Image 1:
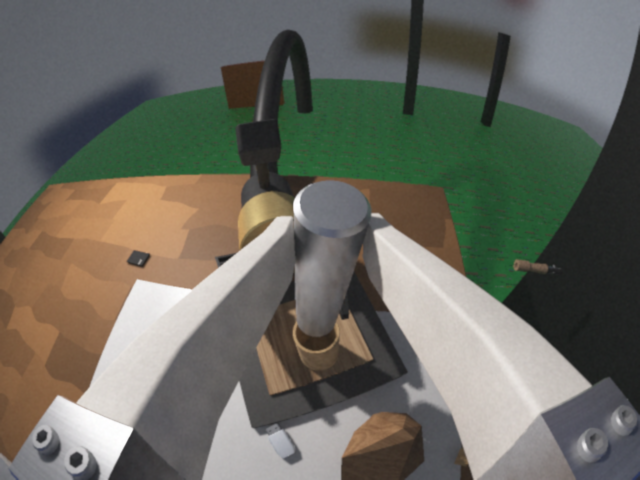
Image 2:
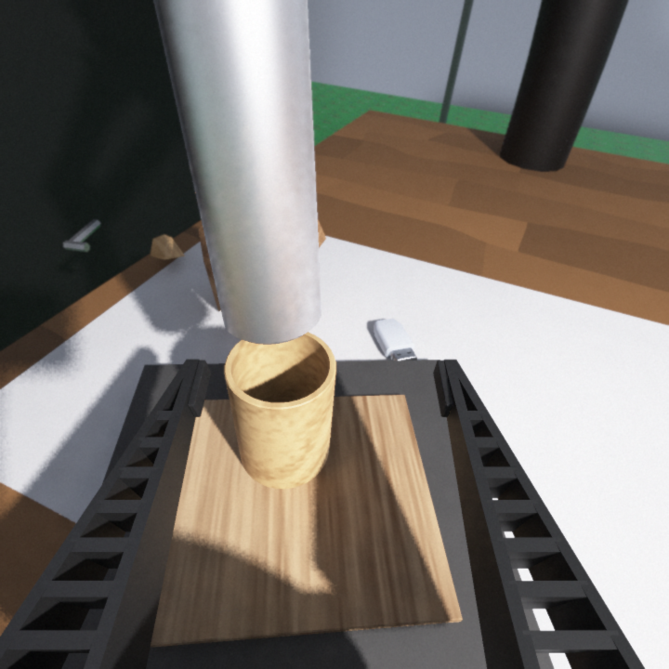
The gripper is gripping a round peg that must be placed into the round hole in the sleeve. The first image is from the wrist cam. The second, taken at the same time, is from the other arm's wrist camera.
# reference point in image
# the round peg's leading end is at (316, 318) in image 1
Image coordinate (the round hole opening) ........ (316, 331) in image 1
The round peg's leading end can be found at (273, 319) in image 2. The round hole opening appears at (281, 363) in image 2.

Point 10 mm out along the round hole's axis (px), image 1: (315, 326)
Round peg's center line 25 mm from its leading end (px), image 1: (318, 306)
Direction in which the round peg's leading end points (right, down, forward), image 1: [-0.07, 0.60, 0.80]
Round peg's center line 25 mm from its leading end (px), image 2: (263, 242)
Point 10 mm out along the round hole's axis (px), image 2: (280, 342)
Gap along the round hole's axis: 0.021 m
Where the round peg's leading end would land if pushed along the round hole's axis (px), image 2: (276, 366)
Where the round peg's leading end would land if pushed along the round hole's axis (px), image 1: (317, 329)

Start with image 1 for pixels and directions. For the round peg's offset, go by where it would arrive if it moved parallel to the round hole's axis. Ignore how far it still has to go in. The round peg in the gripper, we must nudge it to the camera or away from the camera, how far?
To the camera, 1 mm.

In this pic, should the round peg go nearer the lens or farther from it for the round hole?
Nearer

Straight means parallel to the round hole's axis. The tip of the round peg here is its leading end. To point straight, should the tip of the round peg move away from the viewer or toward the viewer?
toward

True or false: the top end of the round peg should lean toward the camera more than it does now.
False

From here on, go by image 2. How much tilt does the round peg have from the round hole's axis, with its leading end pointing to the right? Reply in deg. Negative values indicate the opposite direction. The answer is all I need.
3

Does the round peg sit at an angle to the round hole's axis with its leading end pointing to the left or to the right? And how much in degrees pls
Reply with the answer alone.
Right, 3°

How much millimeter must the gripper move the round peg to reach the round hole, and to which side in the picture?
2 mm to the right

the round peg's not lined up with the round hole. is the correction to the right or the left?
to the right

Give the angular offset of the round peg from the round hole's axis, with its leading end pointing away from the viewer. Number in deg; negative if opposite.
-8

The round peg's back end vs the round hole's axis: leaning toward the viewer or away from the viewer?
Away
